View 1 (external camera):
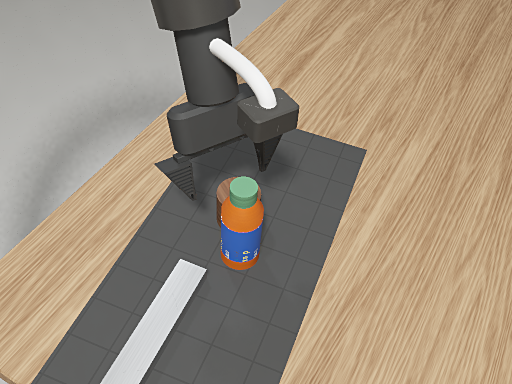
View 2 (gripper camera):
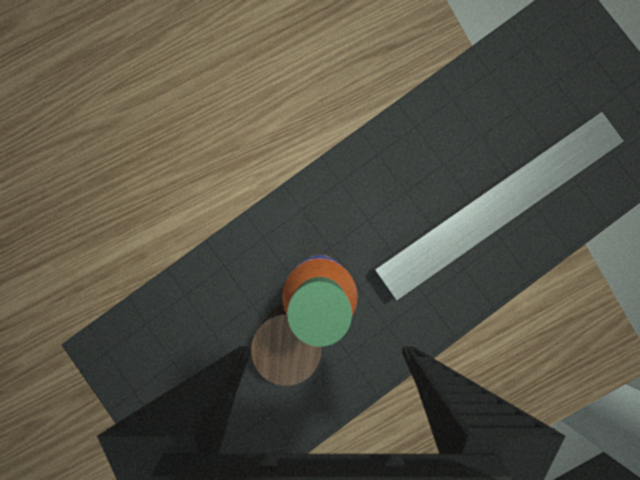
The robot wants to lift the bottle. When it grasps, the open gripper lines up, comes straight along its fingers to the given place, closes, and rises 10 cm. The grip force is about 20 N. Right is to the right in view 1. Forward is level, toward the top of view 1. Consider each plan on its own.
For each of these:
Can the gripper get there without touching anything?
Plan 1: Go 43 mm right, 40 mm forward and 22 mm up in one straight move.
Yes.
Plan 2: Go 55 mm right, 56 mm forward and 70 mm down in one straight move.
No.
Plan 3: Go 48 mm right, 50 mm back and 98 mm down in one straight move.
No.
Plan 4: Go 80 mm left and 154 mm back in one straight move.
No.
